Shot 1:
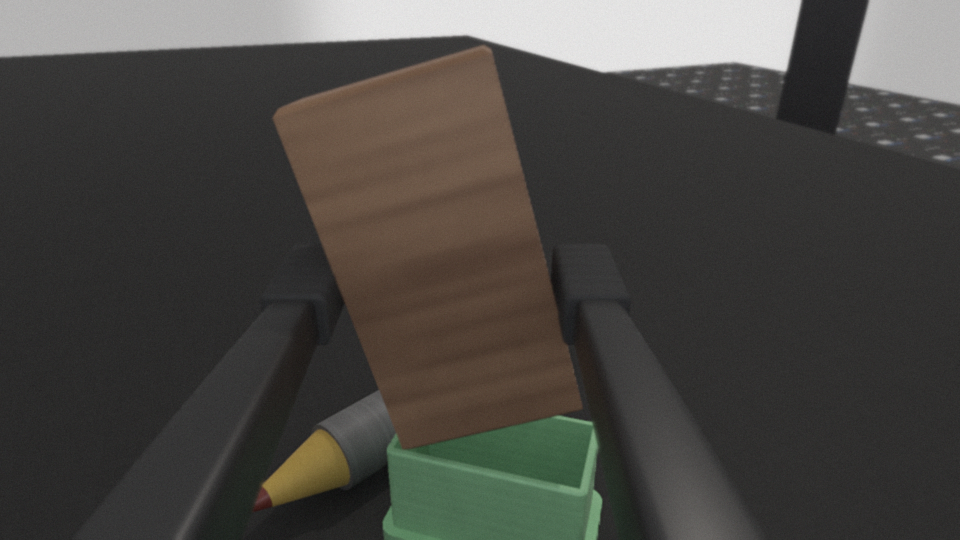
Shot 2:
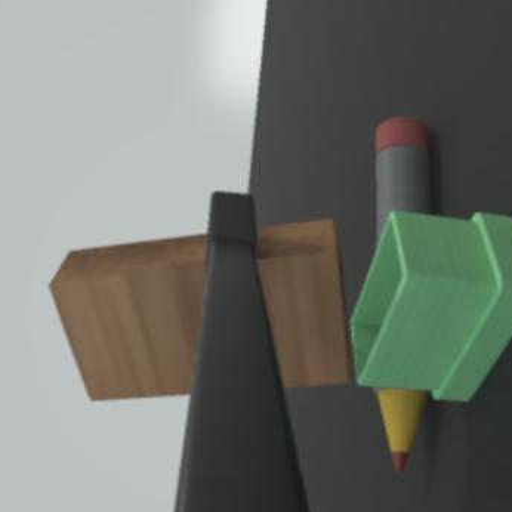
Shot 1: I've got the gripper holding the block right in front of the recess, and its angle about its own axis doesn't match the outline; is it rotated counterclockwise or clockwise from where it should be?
It's rotated 17° counterclockwise from where it should be.

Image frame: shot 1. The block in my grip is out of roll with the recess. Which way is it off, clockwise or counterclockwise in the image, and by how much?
Counterclockwise, by 17°.

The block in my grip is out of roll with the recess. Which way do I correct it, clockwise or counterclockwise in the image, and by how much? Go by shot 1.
Clockwise, by 17°.

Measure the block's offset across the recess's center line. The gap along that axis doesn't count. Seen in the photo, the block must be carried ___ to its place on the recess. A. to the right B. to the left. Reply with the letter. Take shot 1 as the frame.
A

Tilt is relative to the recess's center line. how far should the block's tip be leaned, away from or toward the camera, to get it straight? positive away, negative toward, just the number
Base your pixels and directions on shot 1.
+5°

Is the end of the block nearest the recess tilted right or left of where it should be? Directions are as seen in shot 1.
right
